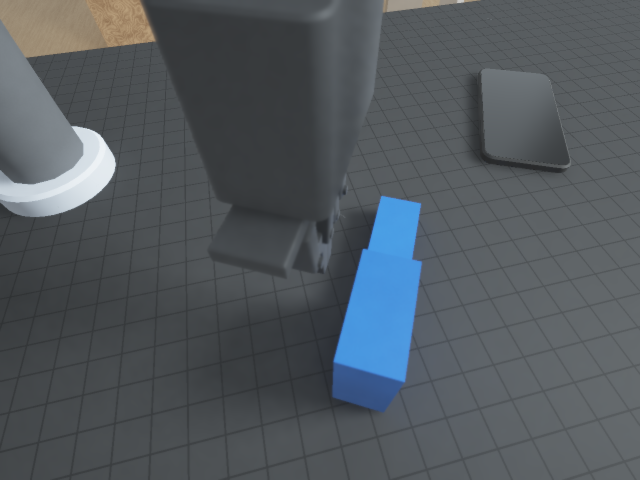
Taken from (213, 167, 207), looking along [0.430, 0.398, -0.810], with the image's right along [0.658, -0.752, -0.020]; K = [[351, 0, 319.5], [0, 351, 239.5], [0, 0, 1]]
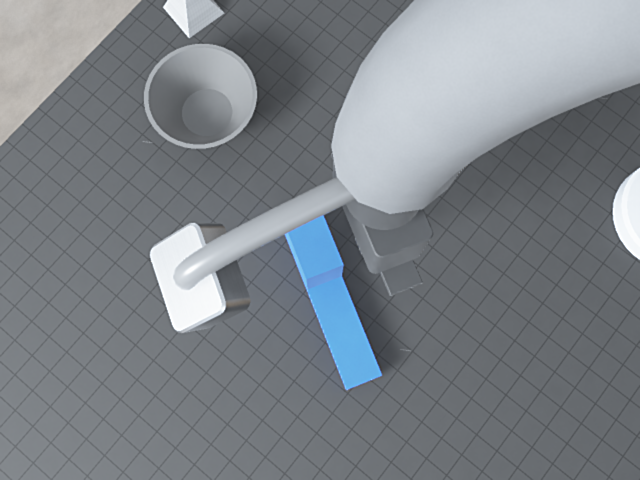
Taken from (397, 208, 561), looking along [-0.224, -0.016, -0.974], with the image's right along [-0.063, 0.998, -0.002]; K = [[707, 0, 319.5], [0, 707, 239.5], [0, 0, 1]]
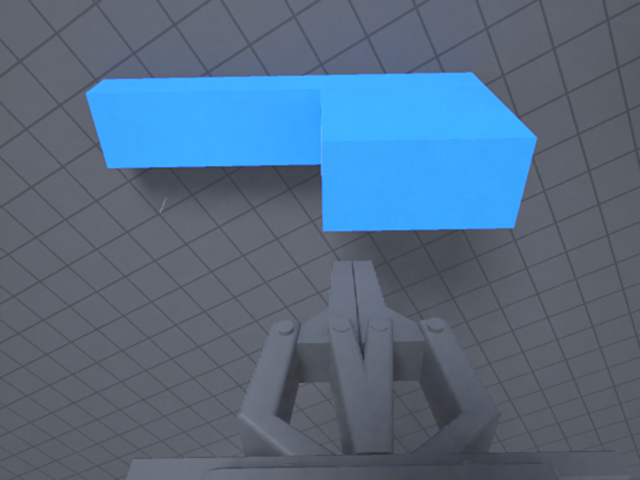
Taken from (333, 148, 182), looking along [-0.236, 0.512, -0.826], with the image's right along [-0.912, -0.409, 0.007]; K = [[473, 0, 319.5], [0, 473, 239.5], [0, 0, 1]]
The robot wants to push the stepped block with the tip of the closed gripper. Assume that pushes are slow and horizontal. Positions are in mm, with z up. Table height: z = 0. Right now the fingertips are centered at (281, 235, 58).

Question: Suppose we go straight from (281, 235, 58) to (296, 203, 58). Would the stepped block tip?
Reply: Yes.
